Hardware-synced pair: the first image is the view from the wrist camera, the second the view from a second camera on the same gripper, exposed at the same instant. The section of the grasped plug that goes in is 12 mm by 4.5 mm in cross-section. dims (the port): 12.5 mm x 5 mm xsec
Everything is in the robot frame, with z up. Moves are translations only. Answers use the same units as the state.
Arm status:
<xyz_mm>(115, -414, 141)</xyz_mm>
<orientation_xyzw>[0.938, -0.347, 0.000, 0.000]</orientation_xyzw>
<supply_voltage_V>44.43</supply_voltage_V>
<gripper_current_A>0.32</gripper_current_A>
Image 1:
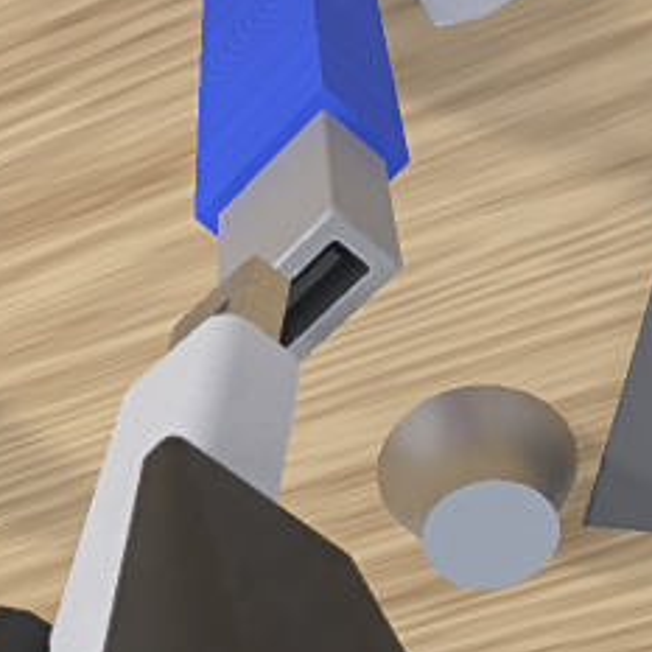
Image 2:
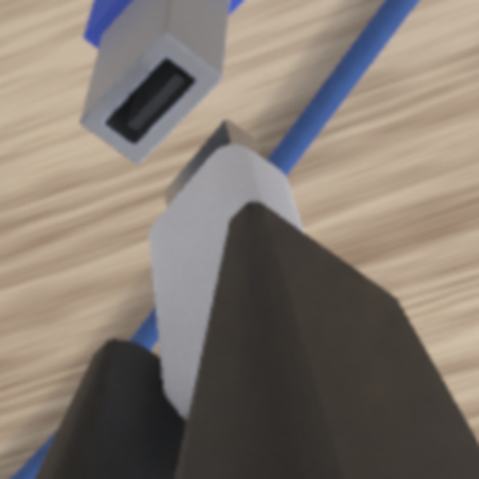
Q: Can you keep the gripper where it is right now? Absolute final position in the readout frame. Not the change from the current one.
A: (115, -414, 141)
